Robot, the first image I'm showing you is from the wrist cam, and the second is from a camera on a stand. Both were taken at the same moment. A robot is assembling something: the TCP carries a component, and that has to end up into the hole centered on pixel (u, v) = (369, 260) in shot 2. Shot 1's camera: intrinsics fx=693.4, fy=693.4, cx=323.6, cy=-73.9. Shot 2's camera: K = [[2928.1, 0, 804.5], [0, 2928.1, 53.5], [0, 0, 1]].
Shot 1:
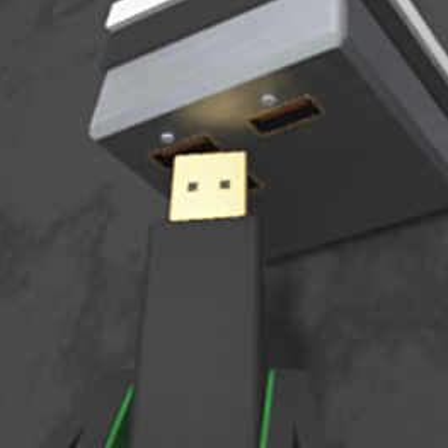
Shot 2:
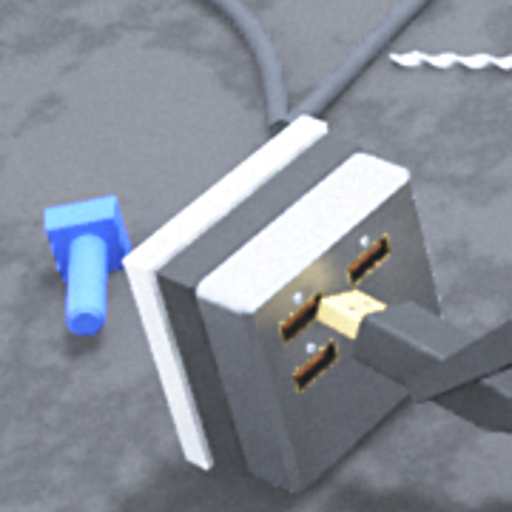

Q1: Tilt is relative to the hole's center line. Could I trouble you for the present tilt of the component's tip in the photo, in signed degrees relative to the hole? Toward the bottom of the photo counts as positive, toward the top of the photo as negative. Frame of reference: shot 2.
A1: -5°

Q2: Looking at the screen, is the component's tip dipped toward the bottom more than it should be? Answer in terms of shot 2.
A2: No

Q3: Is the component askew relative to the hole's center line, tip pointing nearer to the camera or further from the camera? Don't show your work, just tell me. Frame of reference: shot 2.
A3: nearer

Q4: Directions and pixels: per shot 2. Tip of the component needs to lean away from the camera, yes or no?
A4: Yes

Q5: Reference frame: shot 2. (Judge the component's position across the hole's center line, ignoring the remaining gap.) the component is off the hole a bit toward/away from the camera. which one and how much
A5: toward, 9 mm

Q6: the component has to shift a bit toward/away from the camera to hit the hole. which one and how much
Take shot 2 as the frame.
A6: away, 9 mm

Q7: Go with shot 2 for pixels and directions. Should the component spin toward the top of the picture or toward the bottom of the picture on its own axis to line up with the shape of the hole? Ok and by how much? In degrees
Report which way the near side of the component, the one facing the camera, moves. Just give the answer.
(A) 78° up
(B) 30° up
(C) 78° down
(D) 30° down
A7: D

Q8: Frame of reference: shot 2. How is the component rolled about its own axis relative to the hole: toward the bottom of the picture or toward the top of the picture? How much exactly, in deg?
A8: up, 30°
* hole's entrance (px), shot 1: x=284, y=116
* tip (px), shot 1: x=211, y=159
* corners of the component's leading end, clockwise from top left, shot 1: x=175, y=155, x=245, y=151, x=247, y=163, x=178, y=168
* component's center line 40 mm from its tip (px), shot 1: x=198, y=443
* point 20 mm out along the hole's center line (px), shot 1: x=278, y=227
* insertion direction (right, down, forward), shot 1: [0.00, -0.61, 0.80]
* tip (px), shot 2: x=336, y=304
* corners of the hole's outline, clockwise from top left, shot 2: x=347, y=268, x=385, y=235, x=389, y=252, x=352, y=285
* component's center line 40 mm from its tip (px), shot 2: x=484, y=385
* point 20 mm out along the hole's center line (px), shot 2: x=439, y=288
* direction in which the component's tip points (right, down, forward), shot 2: [-0.82, -0.38, 0.43]
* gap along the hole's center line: 4 mm
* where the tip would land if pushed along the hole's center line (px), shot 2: x=323, y=299
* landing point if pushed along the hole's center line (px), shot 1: x=214, y=141
